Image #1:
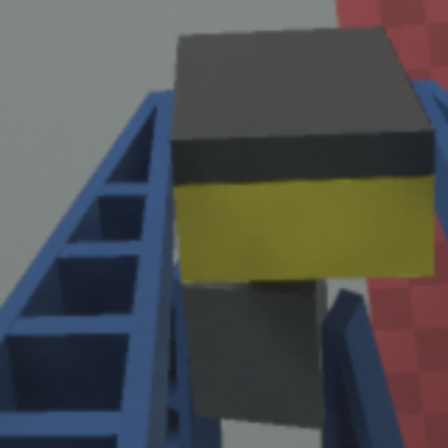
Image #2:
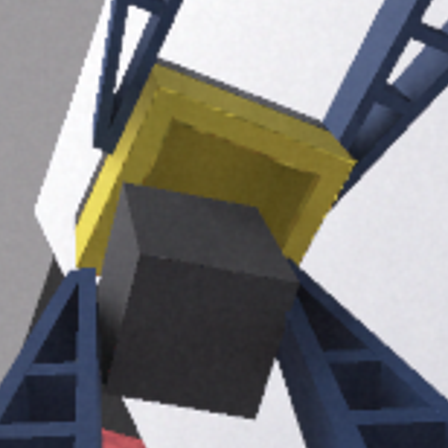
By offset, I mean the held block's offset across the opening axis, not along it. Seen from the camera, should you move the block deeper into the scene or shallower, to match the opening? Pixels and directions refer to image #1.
Shallower
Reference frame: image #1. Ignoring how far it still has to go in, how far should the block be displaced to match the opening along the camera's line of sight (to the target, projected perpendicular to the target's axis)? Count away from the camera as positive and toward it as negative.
-4.6 mm
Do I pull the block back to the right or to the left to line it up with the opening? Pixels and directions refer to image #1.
right
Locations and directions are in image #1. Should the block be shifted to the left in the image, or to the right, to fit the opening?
It should be shifted to the right.
